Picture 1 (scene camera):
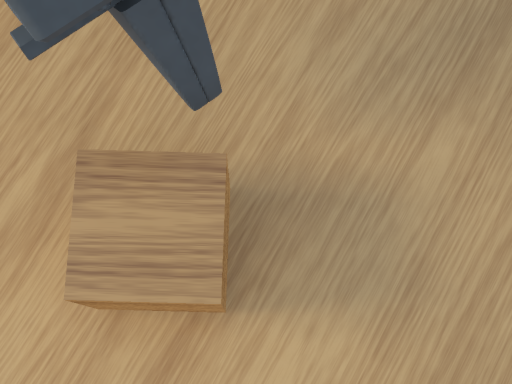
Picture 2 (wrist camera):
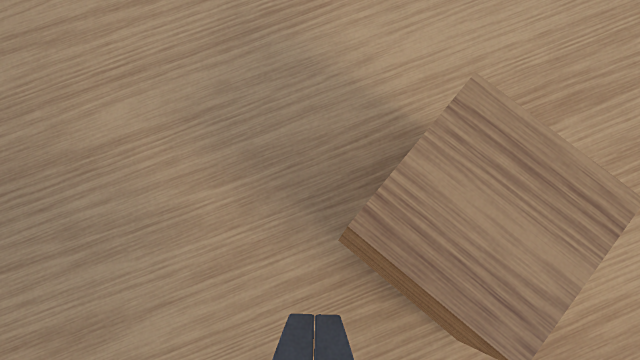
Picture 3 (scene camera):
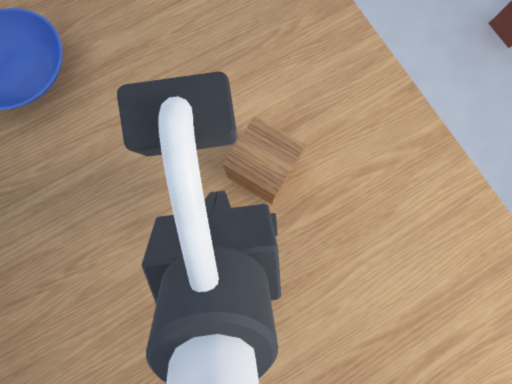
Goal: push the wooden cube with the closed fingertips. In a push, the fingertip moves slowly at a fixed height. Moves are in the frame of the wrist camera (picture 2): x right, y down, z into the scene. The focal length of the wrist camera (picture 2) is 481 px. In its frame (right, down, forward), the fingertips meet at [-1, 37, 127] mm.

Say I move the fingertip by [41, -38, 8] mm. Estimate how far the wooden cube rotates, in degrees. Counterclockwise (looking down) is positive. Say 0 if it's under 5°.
-26

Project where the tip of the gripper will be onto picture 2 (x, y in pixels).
[462, 176]

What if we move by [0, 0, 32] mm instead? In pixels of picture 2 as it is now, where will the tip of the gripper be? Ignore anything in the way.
[315, 292]

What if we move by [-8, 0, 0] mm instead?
[283, 320]
